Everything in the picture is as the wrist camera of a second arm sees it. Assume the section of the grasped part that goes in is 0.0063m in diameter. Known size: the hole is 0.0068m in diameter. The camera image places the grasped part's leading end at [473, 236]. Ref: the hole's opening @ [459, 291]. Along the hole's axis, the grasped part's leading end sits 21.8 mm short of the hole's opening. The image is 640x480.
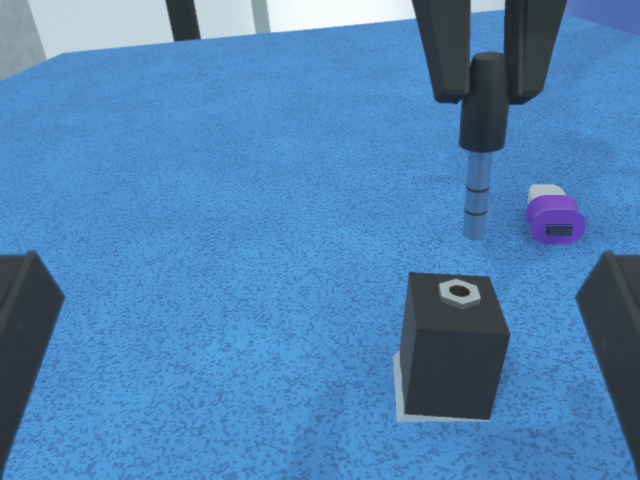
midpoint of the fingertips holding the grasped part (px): [486, 100]
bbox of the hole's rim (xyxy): [448, 285, 470, 297]
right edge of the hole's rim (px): [470, 293]
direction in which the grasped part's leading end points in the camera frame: [0.08, 0.84, 0.54]
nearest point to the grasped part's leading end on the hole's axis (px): [470, 232]
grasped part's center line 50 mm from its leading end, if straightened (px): [504, 66]
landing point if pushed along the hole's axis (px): [462, 295]
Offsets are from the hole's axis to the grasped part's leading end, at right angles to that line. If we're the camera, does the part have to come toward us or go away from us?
away from us
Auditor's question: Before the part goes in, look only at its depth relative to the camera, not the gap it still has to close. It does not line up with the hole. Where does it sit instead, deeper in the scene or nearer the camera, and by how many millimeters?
Nearer the camera, 2.4 mm
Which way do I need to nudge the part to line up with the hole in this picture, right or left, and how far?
Left, 1.1 mm
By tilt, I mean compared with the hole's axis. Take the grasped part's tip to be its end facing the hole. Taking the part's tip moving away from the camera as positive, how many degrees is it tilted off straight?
5°
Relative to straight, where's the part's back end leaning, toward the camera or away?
It's leaning toward the camera.
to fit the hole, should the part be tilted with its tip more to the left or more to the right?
left
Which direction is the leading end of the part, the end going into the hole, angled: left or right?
right
